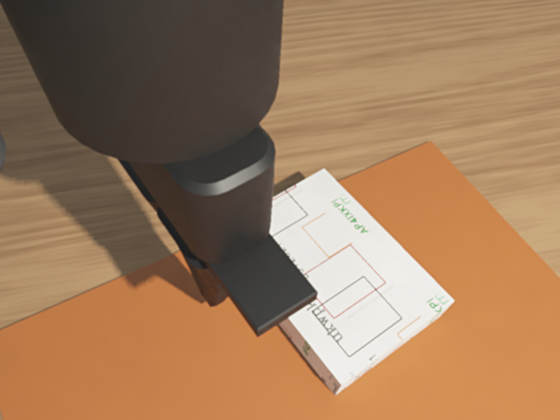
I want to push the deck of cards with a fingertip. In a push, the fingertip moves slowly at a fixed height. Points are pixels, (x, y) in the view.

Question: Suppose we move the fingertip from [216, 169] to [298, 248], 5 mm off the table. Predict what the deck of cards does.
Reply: It slides along with almost no turn.
